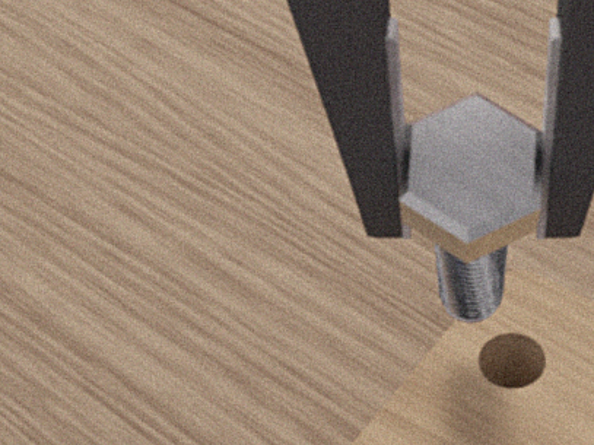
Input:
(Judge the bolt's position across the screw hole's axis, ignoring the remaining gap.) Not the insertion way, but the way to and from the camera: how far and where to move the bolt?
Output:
6 mm closer to the camera

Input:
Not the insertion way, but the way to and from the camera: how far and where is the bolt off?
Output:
6 mm too far from the camera

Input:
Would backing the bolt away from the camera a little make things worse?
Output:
Yes

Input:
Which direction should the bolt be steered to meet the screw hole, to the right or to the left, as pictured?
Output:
It should be steered to the right.

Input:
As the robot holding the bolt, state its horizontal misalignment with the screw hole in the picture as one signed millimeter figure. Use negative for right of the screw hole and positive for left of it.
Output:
+8 mm

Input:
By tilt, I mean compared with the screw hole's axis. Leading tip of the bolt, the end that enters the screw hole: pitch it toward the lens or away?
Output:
Toward the lens

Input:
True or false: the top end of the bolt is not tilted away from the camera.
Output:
True

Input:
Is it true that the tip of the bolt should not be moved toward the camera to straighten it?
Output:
No
